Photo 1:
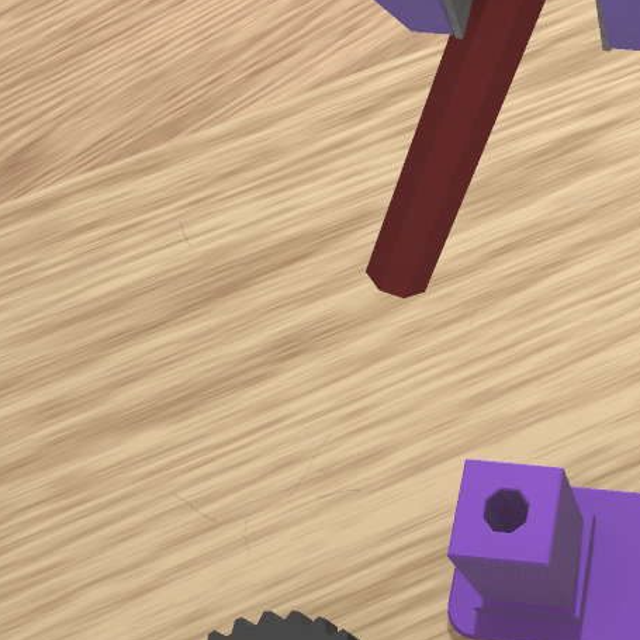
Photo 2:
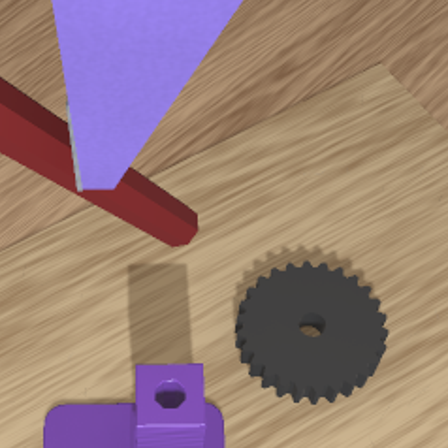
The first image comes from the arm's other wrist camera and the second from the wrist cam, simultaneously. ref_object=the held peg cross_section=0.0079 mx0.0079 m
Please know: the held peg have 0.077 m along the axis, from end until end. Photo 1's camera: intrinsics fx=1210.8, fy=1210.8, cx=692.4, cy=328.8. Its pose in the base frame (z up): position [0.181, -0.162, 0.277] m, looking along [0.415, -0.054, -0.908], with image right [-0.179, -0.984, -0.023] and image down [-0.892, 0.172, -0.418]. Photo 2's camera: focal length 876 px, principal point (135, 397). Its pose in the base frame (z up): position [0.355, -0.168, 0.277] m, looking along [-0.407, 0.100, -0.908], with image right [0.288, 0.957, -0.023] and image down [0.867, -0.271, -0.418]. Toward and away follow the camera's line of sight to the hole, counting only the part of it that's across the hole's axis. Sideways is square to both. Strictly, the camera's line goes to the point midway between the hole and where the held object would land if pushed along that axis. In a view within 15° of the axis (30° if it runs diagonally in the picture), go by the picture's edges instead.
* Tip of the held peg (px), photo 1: (398, 273)
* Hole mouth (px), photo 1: (505, 510)
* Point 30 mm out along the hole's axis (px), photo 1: (477, 462)
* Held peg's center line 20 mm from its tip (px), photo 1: (439, 164)
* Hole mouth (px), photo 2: (170, 394)
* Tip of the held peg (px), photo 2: (178, 225)
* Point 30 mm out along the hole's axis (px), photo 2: (171, 345)
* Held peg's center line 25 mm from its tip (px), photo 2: (122, 191)
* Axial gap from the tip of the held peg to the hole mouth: 89.9 mm
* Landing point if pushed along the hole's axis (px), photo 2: (171, 412)
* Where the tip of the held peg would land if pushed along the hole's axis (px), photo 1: (508, 481)
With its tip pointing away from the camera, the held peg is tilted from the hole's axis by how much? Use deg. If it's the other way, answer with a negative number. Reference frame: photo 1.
-1
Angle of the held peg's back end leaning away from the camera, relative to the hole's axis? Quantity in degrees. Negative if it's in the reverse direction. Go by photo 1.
1
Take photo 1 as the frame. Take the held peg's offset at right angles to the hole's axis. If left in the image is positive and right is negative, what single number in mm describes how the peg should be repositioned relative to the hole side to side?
+3.3 mm
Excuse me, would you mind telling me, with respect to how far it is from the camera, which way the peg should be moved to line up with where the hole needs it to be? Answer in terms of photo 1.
Nearer the camera
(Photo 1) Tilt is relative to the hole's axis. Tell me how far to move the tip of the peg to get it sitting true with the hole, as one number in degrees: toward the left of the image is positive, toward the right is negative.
-31°
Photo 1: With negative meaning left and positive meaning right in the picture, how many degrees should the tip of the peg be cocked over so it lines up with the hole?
31°
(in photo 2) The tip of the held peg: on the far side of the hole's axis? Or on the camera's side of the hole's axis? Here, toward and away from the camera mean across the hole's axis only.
Camera's side
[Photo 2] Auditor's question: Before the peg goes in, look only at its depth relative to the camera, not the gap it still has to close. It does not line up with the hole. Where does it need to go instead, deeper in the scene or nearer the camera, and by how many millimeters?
Deeper in the scene, 5.9 mm
